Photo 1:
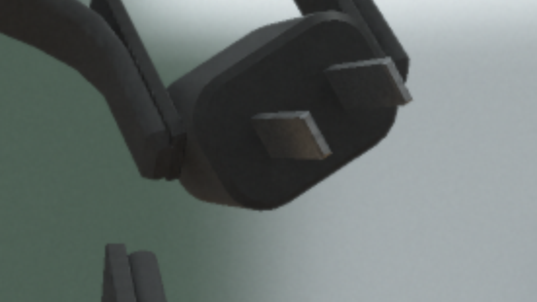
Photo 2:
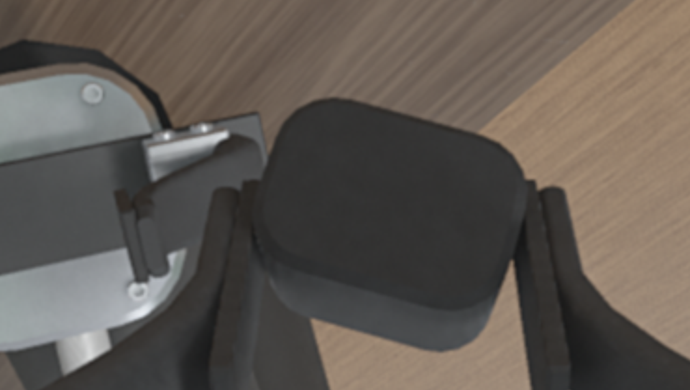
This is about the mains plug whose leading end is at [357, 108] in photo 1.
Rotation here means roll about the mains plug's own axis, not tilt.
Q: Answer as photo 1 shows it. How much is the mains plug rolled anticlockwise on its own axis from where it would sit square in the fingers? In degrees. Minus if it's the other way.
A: 16.3
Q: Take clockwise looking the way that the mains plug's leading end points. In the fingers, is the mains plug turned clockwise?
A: Yes
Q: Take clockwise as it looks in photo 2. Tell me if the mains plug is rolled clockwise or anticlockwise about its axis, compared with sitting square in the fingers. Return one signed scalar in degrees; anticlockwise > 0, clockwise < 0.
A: -16.3
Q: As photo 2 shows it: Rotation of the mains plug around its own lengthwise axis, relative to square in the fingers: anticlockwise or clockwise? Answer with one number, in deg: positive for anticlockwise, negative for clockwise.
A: -16.3
